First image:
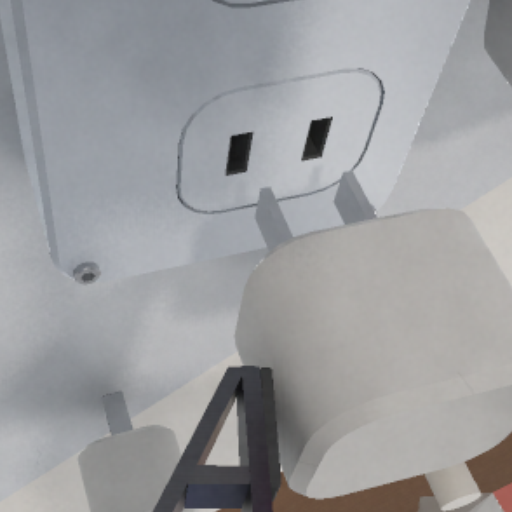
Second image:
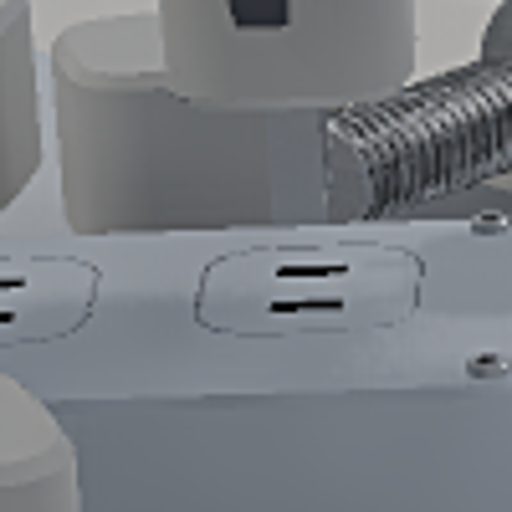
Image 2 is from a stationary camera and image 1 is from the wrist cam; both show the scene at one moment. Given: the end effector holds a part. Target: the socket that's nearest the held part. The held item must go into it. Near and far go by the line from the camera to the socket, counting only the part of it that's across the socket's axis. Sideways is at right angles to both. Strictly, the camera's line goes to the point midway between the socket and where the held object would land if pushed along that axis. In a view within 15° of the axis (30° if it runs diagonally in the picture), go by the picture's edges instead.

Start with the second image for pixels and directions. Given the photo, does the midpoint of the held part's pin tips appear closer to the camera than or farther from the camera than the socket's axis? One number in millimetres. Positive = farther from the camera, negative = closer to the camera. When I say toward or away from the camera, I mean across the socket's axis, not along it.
0

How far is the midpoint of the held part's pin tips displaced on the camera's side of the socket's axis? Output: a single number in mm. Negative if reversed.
0

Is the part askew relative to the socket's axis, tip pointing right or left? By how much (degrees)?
0°

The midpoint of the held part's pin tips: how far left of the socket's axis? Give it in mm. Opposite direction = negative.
0

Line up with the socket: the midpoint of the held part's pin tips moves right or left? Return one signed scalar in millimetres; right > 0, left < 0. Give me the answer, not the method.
0

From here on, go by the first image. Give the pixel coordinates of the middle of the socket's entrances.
(278, 146)

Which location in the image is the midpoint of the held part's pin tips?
(302, 192)

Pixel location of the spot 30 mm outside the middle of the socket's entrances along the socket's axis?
(353, 303)

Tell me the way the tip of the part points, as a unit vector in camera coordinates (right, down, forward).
[-0.27, -0.84, 0.47]

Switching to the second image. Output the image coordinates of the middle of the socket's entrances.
(308, 288)

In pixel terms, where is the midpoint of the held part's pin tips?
(303, 208)

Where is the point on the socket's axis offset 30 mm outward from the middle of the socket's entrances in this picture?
(290, 40)

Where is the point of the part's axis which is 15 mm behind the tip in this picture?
(294, 84)

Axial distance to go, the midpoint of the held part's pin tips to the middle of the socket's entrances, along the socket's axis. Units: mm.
10 mm

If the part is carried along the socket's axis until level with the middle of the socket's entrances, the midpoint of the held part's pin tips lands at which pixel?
(309, 287)

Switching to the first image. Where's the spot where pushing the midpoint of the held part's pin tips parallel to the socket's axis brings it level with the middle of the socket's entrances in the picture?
(279, 146)
